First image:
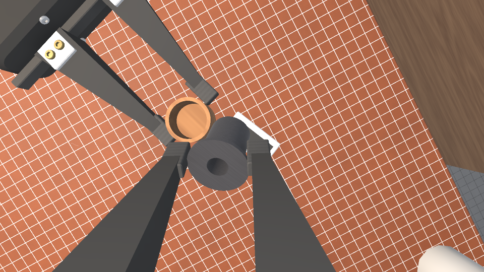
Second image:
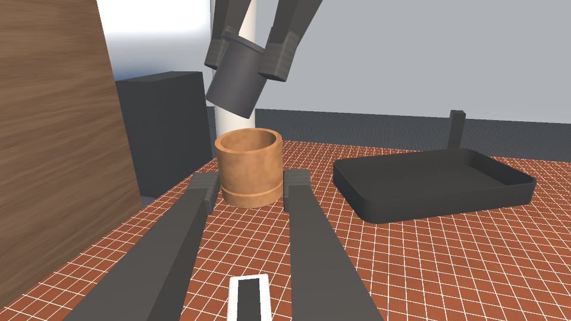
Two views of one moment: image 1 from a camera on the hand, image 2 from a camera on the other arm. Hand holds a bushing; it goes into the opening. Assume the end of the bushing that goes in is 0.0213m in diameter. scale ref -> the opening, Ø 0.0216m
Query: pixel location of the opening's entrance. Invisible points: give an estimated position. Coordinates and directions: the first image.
[187, 119]

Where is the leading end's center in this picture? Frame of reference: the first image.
[230, 133]

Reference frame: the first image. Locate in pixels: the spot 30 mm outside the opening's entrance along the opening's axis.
[172, 116]

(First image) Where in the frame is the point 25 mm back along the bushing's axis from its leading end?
[219, 162]

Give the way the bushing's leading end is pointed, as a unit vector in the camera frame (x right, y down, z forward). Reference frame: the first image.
[0.17, -0.53, 0.83]

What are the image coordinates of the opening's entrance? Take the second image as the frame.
[248, 139]

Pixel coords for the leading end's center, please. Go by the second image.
[227, 108]

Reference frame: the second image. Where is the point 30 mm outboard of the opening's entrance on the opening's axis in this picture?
[240, 58]

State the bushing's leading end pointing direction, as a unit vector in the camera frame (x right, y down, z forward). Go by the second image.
[-0.44, 0.89, 0.15]

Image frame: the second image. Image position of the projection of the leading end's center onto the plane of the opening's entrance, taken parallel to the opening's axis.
[228, 120]

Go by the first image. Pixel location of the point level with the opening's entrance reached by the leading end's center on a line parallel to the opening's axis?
[231, 133]

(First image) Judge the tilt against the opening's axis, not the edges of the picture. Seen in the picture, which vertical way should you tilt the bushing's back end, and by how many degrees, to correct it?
Up, 31°

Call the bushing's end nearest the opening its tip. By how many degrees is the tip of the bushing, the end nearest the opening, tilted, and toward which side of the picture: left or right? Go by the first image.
8° to the right

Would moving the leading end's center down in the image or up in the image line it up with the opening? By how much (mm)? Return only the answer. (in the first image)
Up, 7.9 mm

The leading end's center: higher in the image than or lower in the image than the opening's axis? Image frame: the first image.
Lower
